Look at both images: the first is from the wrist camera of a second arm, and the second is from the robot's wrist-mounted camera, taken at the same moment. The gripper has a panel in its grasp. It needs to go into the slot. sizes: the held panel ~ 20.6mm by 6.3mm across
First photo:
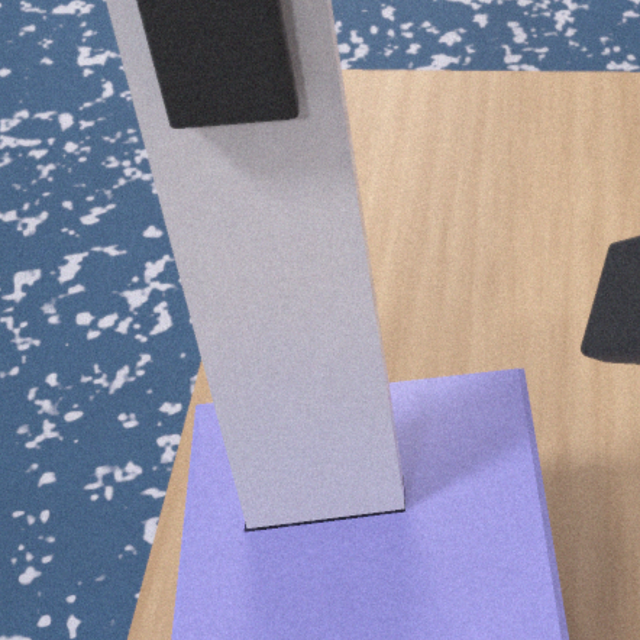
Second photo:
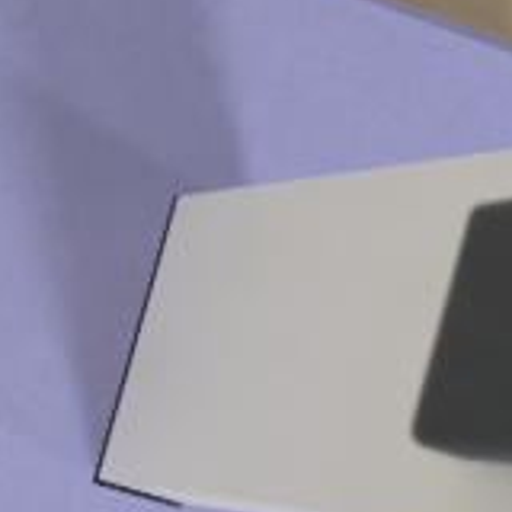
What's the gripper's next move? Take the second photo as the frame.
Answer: It's lined up and straight, so guide it straight in.
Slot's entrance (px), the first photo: [325, 503]
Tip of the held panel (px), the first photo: [326, 502]
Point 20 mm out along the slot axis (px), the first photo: [302, 394]
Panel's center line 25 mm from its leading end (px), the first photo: [298, 363]
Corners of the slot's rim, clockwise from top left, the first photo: [246, 494], [403, 475], [405, 511], [244, 532]
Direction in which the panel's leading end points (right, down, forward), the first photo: [-0.02, 0.76, 0.65]
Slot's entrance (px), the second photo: [177, 352]
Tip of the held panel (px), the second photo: [179, 349]
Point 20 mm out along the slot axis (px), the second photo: [272, 353]
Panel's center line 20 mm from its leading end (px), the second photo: [275, 350]
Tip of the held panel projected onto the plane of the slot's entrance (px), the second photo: [178, 349]
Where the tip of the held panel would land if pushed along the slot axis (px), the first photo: [327, 503]
